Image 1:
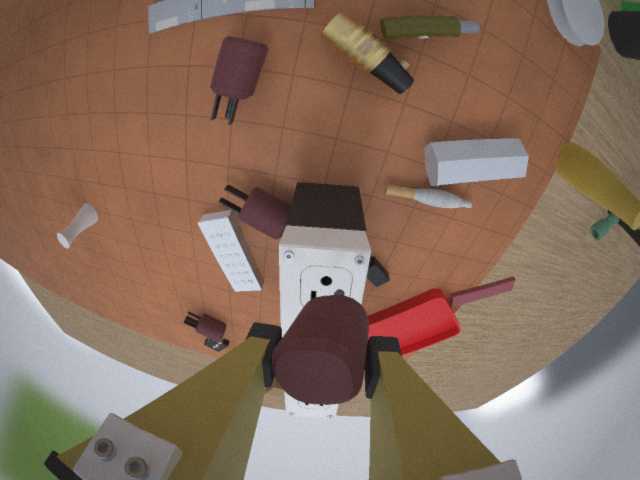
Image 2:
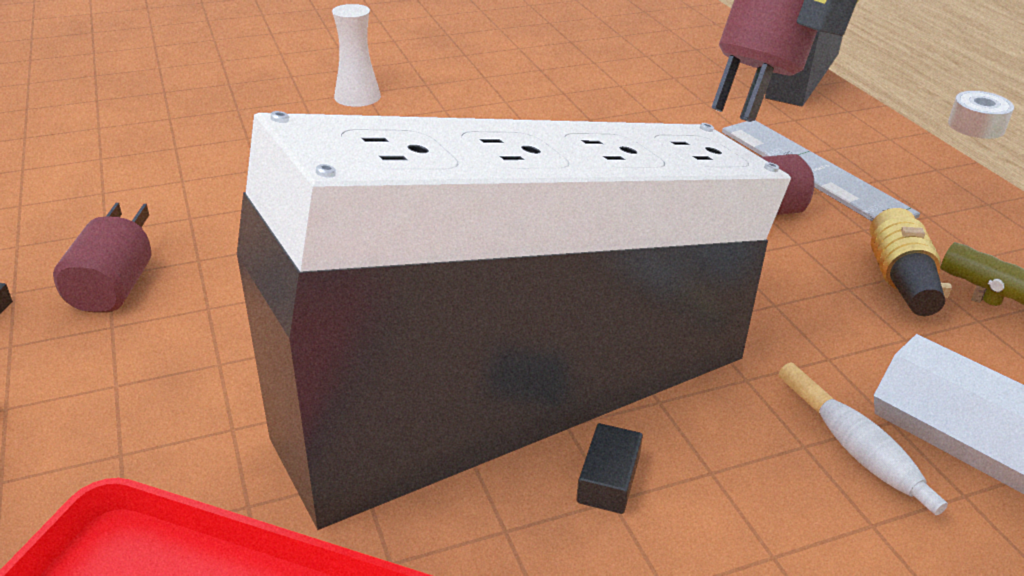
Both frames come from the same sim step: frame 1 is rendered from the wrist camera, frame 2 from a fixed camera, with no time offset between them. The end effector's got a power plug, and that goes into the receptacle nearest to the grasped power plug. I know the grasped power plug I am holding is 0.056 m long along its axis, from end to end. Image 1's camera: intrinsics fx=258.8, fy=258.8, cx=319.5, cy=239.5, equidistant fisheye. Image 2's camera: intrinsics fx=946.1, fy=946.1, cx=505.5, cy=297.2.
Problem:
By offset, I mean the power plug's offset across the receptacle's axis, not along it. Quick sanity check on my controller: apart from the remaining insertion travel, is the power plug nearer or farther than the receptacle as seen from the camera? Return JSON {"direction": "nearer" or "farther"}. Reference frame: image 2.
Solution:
{"direction": "nearer"}

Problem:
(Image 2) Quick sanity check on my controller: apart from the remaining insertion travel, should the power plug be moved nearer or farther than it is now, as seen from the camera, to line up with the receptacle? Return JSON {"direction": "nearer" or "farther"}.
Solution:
{"direction": "farther"}

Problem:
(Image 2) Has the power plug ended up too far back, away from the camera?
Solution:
No

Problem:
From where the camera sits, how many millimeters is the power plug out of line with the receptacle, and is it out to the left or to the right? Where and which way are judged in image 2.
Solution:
8.3 mm, to the right

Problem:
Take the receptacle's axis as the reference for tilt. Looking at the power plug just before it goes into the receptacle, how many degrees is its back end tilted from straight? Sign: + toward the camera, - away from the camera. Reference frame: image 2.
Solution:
-17.6°

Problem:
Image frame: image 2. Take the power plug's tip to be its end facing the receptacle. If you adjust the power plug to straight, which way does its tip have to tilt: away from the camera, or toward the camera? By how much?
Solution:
Away from the camera, 17.6 degrees

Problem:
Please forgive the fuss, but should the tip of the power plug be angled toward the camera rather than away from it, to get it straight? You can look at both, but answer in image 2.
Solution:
No
